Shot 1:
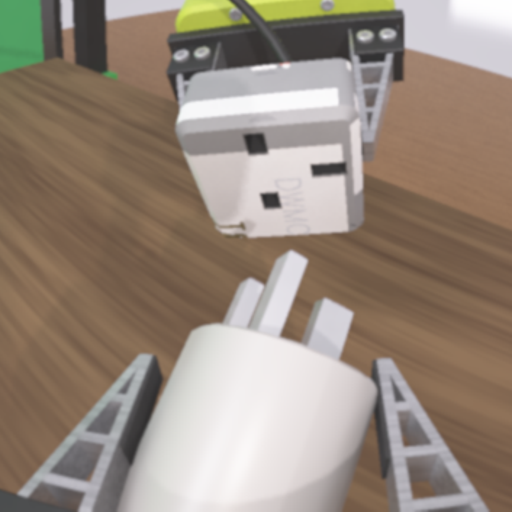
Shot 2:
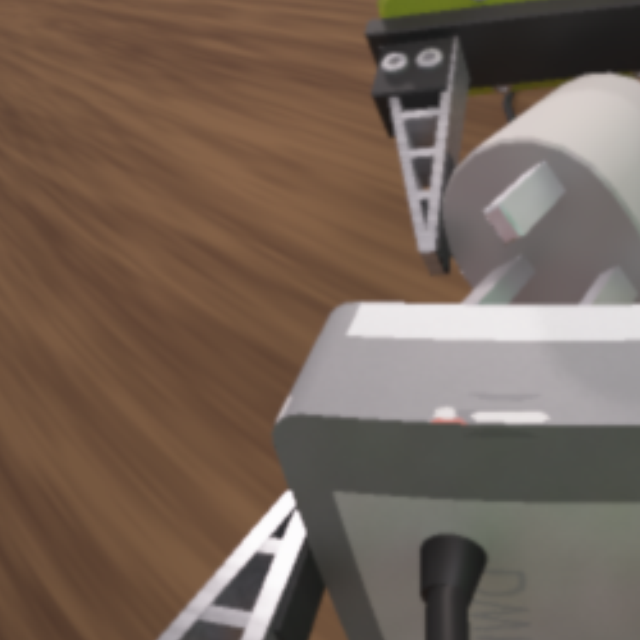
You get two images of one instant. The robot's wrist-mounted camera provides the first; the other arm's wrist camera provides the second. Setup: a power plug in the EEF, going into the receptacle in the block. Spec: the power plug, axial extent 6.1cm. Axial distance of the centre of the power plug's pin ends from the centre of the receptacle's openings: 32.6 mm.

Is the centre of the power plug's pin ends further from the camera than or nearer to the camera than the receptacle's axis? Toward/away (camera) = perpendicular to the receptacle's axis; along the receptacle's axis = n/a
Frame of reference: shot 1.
Further
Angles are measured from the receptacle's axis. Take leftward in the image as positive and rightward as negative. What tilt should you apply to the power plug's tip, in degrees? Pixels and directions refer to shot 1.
18°
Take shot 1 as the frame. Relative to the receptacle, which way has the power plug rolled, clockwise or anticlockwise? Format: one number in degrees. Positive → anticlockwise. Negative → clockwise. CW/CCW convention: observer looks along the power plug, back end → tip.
-36
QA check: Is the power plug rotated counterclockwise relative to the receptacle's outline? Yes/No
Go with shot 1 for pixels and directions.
No
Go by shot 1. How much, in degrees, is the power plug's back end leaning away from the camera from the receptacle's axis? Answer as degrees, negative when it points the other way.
4
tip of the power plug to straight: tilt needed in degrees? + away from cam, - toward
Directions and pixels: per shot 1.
+4°
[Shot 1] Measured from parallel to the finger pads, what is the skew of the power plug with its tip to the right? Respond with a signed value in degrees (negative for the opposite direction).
18
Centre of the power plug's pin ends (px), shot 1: [307, 291]
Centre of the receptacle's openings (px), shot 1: [300, 172]
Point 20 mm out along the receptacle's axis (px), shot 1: [298, 235]
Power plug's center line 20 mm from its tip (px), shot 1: [276, 373]
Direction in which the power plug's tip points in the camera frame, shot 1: [0.32, -0.73, 0.61]
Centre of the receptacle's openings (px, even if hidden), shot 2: [480, 421]
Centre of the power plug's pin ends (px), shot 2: [500, 304]
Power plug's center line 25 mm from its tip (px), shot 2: [558, 237]
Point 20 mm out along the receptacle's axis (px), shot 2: [499, 330]
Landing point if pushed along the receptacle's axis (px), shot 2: [470, 443]
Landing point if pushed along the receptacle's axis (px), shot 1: [307, 181]
